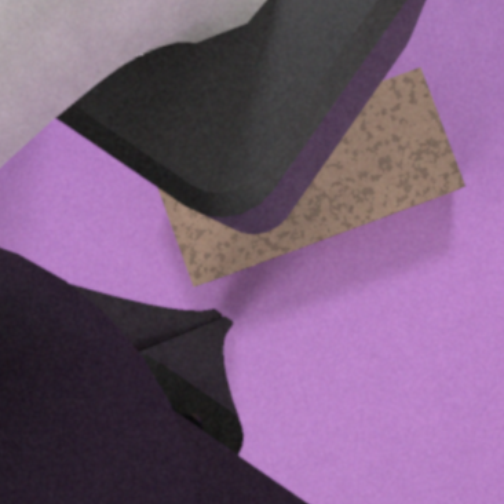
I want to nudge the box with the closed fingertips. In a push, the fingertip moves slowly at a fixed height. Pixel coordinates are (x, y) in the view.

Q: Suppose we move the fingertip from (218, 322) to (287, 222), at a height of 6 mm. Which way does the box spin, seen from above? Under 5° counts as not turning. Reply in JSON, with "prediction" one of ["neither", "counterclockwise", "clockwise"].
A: {"prediction": "clockwise"}
